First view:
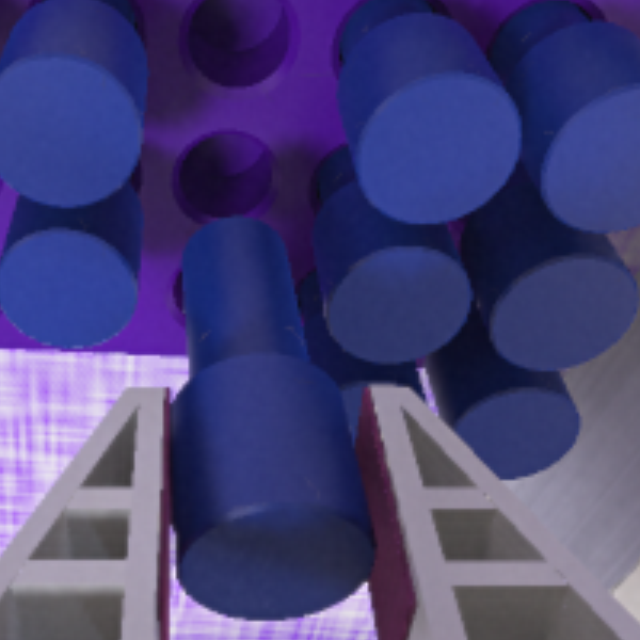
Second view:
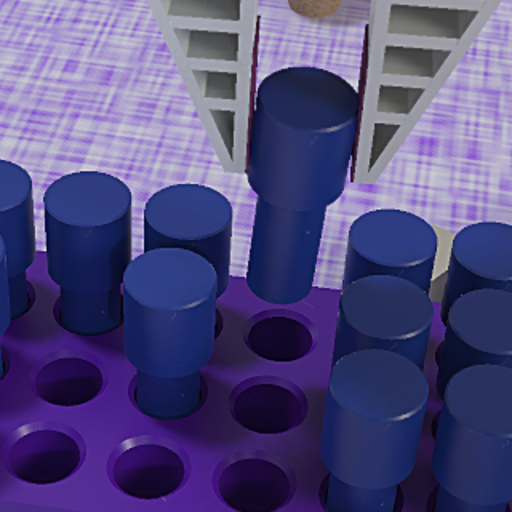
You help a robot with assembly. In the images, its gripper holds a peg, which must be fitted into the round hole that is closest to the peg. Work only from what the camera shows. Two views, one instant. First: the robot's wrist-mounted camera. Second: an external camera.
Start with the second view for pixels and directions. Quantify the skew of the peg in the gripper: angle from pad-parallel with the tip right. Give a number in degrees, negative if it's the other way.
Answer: -3

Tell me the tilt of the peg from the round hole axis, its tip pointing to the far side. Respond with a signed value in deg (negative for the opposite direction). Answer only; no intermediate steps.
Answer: 4

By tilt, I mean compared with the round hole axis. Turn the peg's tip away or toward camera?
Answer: toward

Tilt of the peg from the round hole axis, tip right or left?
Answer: Left

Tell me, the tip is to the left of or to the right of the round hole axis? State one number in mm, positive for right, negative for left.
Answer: 0.1

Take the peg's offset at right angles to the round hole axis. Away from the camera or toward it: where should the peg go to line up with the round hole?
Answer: Toward it

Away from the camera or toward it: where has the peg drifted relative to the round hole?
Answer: Away from it
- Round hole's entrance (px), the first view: (225, 181)
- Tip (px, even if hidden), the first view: (233, 255)
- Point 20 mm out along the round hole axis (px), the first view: (229, 240)
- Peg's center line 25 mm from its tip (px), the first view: (249, 372)
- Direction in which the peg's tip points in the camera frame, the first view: [-0.03, -0.72, 0.70]
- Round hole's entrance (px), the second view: (268, 404)
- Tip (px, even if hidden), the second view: (278, 284)
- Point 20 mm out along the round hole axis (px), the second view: (273, 345)
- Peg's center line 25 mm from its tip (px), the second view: (291, 205)
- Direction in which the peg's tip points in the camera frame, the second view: [-0.10, 0.70, 0.70]
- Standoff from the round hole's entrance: 33.8 mm
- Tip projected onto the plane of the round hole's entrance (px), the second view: (269, 386)
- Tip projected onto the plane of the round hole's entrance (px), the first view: (226, 150)

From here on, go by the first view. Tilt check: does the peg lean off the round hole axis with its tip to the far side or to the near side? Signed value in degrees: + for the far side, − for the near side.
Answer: -4

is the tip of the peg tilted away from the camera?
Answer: no
